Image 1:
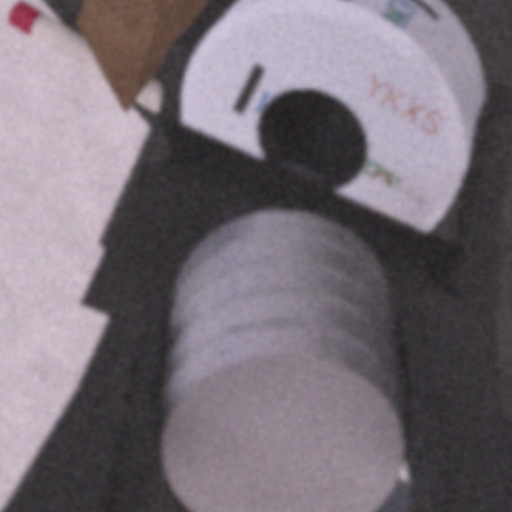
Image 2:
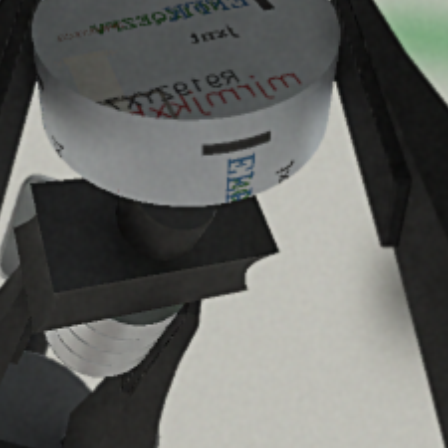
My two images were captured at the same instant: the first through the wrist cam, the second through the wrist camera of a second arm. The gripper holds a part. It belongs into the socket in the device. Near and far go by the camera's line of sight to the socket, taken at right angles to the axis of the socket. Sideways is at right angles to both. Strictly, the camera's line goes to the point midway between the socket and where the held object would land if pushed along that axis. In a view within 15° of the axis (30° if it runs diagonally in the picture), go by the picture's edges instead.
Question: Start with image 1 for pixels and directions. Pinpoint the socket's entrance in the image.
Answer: [311, 141]

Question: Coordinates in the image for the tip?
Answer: [281, 213]

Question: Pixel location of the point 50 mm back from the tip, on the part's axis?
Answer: [282, 430]

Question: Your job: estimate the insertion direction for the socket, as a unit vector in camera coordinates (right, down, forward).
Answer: [0.34, -0.59, 0.73]

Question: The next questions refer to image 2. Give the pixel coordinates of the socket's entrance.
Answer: [187, 104]

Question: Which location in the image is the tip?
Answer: [175, 189]

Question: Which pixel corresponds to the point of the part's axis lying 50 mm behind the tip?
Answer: [101, 313]

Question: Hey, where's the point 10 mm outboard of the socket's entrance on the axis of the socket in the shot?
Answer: [186, 149]

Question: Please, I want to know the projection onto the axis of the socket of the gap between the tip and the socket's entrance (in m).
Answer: 0.0194 m

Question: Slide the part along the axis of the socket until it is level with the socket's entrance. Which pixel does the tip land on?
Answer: [176, 106]

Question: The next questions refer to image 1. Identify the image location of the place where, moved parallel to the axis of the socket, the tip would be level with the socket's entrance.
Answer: [322, 146]

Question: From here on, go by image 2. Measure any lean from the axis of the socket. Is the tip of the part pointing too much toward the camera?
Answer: Yes

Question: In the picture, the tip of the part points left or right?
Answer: right

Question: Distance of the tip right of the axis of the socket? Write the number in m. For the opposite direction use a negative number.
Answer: -0.0018

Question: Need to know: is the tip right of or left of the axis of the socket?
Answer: left

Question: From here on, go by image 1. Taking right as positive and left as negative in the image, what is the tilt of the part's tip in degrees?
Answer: -13.5°

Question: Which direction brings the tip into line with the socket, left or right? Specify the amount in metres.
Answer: left, 0.0019 m
